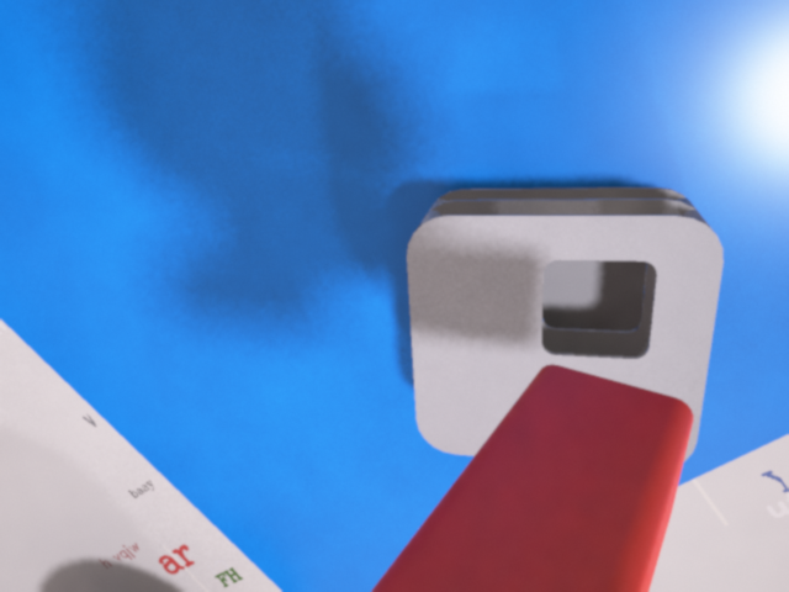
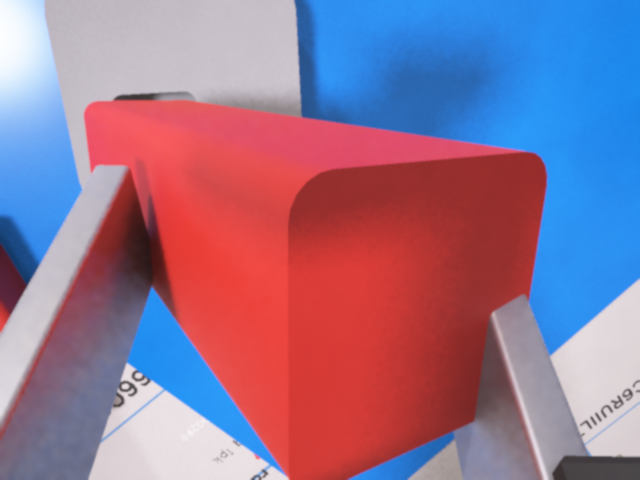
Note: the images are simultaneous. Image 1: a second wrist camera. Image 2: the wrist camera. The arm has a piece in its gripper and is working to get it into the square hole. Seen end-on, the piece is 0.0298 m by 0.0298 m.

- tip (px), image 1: (603, 443)
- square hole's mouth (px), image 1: (596, 310)
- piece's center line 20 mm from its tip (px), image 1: (573, 503)
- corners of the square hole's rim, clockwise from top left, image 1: (543, 259), (658, 261), (648, 359), (541, 354)
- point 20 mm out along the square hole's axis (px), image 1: (601, 341)
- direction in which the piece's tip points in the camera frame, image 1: [0.53, -0.36, 0.77]
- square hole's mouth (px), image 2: (159, 134)
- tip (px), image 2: (149, 157)
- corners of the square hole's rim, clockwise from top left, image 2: (109, 95), (195, 90), (204, 170), (124, 177)
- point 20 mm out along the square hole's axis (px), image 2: (154, 142)
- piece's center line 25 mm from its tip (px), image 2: (175, 173)
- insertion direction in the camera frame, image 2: [-0.22, -0.33, 0.92]
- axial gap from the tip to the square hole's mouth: 62.2 mm
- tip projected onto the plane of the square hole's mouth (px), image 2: (164, 128)
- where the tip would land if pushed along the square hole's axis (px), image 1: (587, 316)
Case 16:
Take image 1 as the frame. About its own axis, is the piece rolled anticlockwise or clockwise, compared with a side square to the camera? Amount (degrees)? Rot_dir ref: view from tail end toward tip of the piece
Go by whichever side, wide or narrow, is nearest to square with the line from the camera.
13° anticlockwise
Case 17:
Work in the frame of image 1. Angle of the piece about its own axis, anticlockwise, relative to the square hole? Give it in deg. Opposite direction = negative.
-4
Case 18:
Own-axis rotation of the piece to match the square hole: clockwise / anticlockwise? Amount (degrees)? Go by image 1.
4° anticlockwise
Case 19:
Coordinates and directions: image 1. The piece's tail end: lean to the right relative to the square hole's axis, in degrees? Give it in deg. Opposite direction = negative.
-18
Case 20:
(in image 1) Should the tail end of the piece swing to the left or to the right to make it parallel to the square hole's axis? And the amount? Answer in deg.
18° right
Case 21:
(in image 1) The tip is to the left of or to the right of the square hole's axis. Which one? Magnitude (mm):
2.7 mm left
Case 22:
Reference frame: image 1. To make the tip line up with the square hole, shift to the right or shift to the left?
right
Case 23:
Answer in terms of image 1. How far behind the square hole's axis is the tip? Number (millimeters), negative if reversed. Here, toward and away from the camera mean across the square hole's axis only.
+1.5
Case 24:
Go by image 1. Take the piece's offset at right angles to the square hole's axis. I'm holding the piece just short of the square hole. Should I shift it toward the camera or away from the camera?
I should shift it toward the camera.
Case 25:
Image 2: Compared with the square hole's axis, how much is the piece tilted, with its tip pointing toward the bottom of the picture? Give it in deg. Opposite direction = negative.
+1
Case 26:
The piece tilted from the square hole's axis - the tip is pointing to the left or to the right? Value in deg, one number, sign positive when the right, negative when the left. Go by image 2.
-19
